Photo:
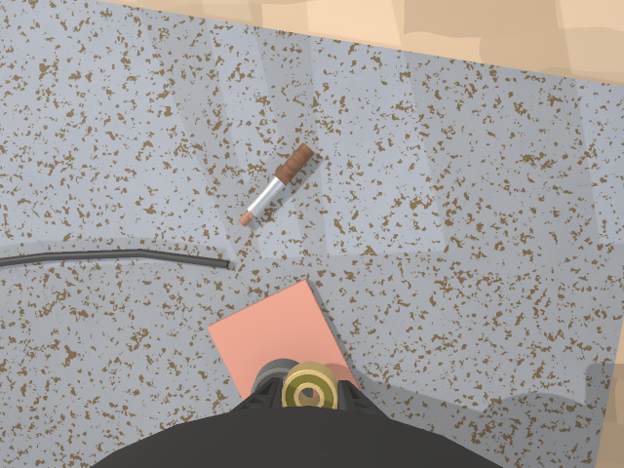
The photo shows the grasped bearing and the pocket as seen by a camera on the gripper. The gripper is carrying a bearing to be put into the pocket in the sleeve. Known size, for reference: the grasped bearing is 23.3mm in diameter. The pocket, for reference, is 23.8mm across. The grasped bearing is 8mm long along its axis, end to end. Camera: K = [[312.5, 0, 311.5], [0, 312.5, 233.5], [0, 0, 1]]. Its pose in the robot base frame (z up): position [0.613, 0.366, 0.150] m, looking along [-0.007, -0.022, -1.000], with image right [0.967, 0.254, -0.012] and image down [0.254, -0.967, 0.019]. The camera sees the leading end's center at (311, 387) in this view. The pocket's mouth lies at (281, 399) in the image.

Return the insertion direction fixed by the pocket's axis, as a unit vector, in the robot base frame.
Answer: [0.00, 0.00, -1.00]
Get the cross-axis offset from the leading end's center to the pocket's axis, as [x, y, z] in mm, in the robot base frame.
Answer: [-11.1, -9.1, 0.0]
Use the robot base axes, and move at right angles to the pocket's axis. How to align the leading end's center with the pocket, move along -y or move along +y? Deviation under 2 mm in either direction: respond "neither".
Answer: -y
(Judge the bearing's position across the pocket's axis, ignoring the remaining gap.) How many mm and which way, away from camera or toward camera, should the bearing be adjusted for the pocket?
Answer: 7 mm away from the camera.
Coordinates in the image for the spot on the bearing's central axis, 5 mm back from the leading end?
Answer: (309, 394)
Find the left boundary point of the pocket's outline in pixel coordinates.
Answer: (254, 396)
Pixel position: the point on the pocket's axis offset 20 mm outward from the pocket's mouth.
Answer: (275, 429)
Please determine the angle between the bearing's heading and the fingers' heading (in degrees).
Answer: 8.0°
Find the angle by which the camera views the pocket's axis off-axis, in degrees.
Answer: 29.6°
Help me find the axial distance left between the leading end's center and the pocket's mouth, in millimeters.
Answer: 1 mm
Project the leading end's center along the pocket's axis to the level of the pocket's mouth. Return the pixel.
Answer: (311, 386)
